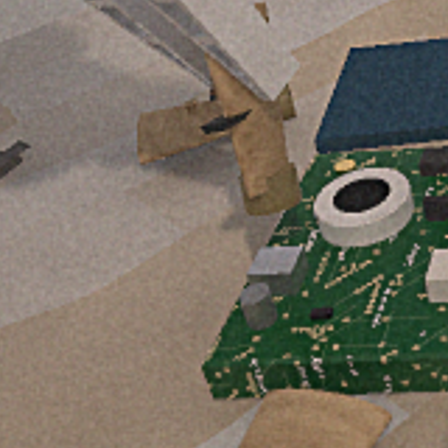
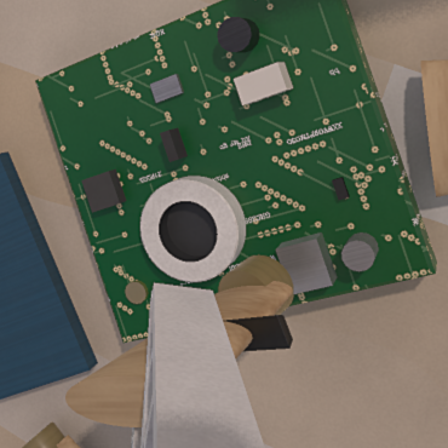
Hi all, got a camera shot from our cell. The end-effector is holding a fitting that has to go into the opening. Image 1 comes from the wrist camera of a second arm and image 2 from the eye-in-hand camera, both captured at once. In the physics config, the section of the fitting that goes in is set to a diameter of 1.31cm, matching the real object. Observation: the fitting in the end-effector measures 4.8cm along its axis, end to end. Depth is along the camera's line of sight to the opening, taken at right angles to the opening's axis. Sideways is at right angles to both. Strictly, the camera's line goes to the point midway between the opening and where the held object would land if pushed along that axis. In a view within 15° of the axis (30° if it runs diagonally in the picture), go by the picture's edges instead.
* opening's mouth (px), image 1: (361, 194)
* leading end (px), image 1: (274, 206)
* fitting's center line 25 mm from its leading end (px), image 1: (252, 105)
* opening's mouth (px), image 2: (187, 231)
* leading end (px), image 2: (267, 282)
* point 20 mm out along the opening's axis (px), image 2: (155, 251)
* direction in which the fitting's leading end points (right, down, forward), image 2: [0.63, -0.29, 0.72]
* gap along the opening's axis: 11.9 mm
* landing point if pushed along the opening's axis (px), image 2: (279, 268)
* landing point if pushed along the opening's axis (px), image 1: (286, 245)

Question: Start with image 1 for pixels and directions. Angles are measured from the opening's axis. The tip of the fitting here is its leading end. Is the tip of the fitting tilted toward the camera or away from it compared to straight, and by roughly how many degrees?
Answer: Toward the camera, 19°

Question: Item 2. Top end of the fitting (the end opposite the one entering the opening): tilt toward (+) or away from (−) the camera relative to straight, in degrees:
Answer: -19°

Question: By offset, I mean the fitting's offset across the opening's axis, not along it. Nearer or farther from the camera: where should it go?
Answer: farther

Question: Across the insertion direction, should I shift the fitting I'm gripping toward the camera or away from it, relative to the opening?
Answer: I should shift it away from the camera.

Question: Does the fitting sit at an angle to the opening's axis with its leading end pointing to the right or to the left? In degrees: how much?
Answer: left, 4°

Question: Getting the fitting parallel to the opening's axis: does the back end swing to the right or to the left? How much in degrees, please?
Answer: left, 4°
